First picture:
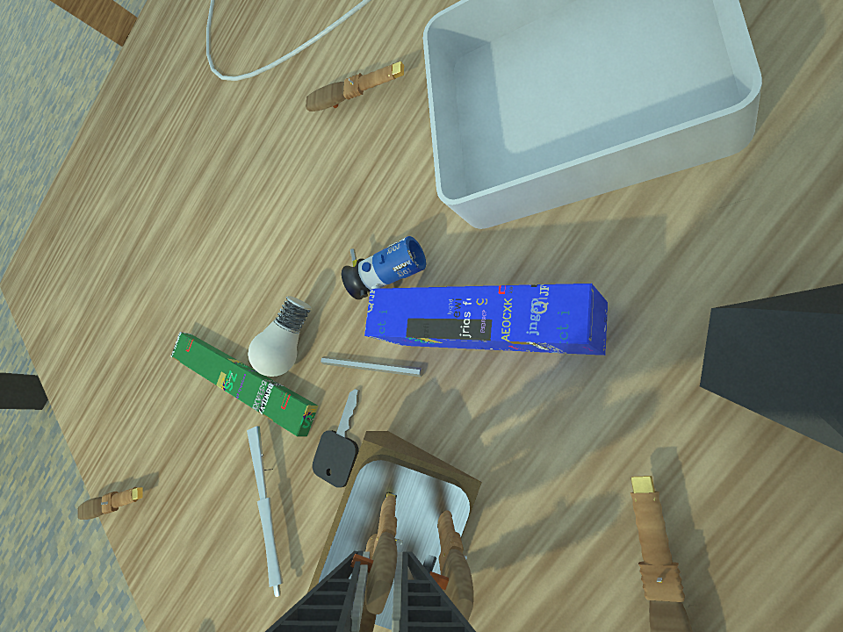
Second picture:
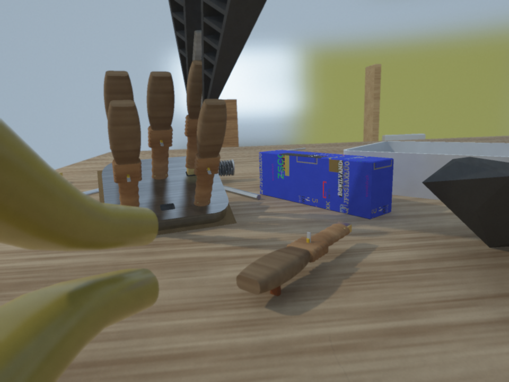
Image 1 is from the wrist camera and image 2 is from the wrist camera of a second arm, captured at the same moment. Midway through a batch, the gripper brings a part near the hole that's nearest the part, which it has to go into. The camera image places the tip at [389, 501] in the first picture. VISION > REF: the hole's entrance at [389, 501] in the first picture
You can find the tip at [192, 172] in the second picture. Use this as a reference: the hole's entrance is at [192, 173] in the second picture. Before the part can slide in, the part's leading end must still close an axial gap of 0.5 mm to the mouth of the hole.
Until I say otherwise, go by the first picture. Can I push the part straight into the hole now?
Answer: Yes. It's lined up and straight, so slide it straight in.

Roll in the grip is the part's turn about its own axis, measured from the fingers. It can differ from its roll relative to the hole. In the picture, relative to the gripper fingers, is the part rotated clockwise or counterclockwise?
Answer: It's rotated clockwise.

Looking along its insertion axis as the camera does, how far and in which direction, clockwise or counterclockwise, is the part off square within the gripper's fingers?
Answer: It's 18.6° clockwise off square in the fingers.
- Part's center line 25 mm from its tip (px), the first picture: [386, 525]
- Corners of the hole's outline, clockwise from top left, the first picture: [387, 491], [397, 494], [391, 511], [380, 508]
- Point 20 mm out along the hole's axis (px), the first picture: [387, 520]
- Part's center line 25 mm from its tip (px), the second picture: [195, 141]
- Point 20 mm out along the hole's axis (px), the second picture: [194, 149]
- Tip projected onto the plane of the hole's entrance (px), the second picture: [192, 173]
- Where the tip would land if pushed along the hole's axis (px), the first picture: [389, 501]

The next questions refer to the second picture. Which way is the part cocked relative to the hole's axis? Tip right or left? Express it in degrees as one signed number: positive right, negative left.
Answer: 0.1
